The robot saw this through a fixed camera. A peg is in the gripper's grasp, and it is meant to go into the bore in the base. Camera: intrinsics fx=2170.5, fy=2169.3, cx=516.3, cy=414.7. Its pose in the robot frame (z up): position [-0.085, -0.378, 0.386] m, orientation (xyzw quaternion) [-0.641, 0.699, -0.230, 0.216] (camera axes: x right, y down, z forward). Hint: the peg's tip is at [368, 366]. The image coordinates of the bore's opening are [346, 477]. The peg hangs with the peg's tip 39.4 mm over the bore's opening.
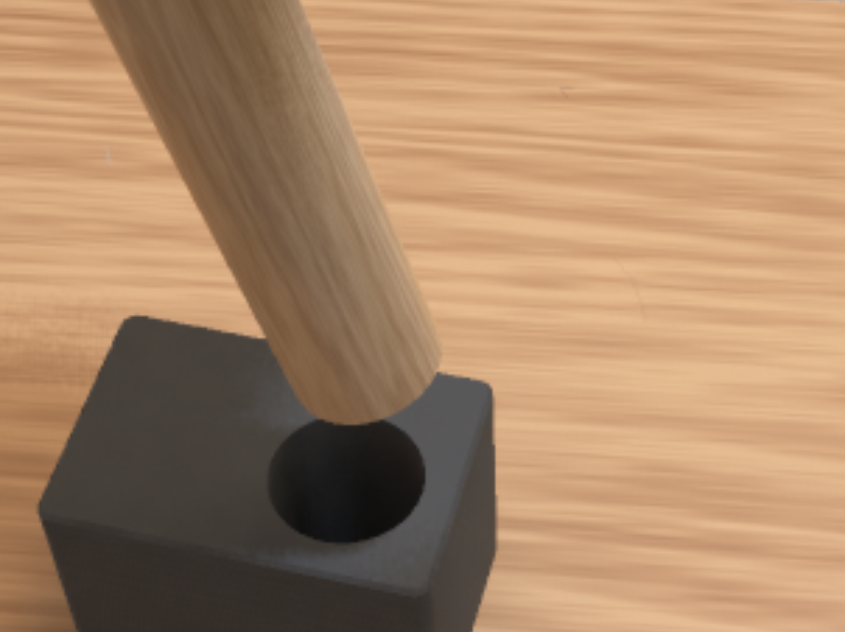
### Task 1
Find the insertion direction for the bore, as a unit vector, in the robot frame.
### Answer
[0.00, 0.00, -1.00]
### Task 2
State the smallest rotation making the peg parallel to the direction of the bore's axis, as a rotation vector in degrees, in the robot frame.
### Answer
[13, -1, 0]
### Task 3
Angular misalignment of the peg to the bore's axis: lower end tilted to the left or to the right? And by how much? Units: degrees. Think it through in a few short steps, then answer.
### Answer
Lower end at [368, 366]
50 mm back along its center line: [276, 170]
If it were straight, that would be at [348, 164]
The difference has a component of 71.9 px to the left
At about 6.56 px/mm, that's 71.9 / 6.56 = 11.0 mm
Its tail end leans asin(11.0 / 50) = 13° that way, so its lower end points to the right
Answer: right, 13°
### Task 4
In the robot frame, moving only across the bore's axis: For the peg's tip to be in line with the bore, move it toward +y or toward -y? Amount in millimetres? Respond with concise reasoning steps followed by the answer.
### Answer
Move to the right ≈ -6.2 mm, along [0.05, -1.00, 0.00]
Move away from the viewer ≈ 5.4 mm, along [1.00, 0.05, 0.00]
y: -6.2 × -1.0 + 5.4 × 0.05 = 6.5 mm
Answer: +y, 6.5 mm
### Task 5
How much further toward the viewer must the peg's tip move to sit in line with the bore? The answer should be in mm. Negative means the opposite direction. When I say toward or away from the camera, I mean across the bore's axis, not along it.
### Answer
-5.4
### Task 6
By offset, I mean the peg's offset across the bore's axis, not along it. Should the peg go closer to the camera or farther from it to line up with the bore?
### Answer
Farther
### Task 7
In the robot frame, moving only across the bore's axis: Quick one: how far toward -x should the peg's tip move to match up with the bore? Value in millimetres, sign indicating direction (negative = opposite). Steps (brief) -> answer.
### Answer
Move to the right ≈ -6.2 mm, along [0.05, -1.00, 0.00]
Move away from the viewer ≈ 5.4 mm, along [1.00, 0.05, 0.00]
x: -6.2 × 0.05 + 5.4 × 1.0 = 5.1 mm
Answer: -5.1
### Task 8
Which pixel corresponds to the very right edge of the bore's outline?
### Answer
[425, 468]
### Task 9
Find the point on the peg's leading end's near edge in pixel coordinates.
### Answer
[374, 419]
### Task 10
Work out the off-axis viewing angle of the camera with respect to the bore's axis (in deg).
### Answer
35°
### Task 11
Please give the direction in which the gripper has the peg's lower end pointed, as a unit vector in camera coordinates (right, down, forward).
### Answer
[0.23, 0.58, 0.78]
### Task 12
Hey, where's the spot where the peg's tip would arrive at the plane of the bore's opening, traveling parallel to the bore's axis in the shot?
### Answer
[382, 496]
